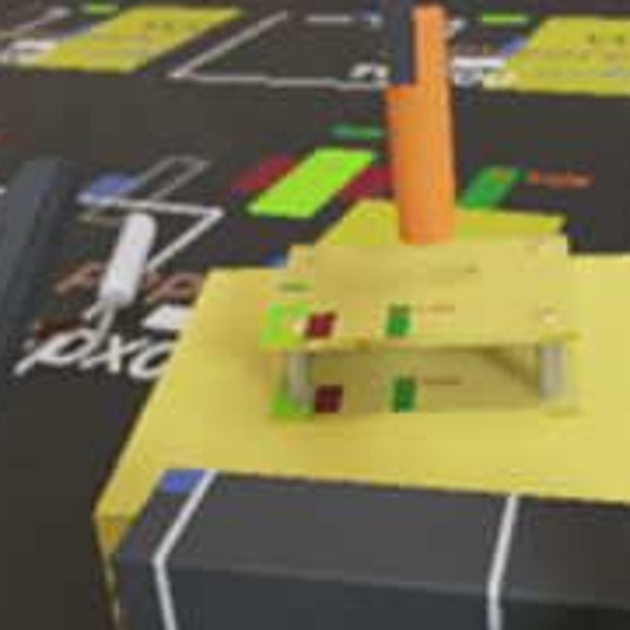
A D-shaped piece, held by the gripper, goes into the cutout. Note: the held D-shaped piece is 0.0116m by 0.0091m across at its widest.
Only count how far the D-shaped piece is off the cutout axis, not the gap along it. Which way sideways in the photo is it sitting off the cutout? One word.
left
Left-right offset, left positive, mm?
4 mm
